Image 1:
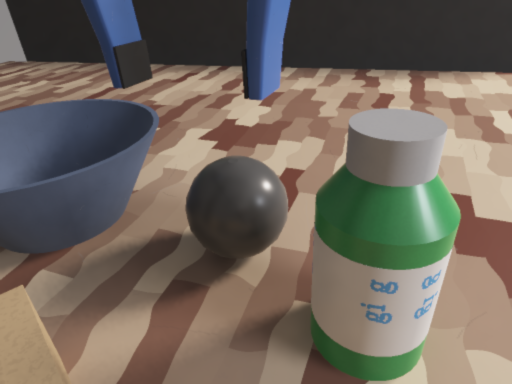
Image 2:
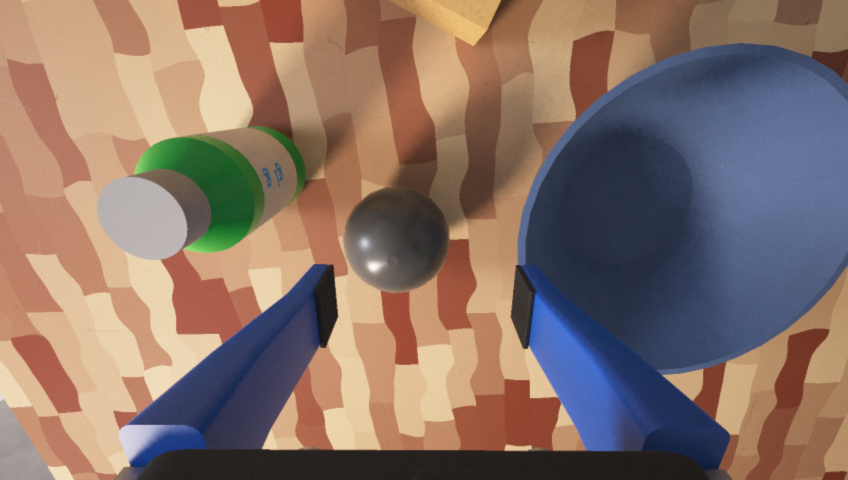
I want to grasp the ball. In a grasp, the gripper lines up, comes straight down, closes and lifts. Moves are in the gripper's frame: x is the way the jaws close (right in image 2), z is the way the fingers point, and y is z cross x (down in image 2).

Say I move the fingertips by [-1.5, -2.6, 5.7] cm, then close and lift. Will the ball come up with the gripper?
No.

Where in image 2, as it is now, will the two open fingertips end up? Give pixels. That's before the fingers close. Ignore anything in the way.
[326, 183] and [457, 184]

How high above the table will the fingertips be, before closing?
3.6 cm
